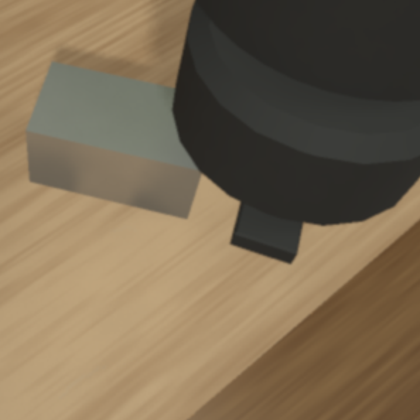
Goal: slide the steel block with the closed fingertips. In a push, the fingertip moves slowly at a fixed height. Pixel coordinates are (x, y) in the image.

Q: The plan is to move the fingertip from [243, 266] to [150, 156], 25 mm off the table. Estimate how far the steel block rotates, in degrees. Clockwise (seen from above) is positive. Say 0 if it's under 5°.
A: -17
